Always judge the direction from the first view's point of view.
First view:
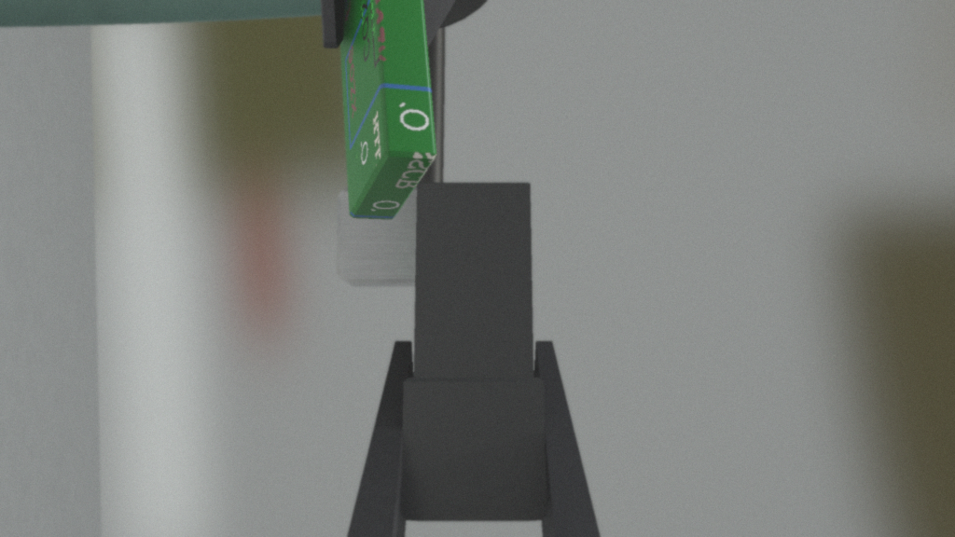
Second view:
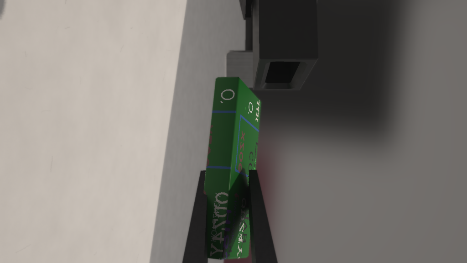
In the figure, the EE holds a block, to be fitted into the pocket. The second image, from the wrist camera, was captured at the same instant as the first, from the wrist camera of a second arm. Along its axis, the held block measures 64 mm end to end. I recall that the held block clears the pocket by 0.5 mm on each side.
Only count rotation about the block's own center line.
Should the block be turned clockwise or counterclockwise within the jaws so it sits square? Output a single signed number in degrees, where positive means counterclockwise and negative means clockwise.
19

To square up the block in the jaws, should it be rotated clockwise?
No
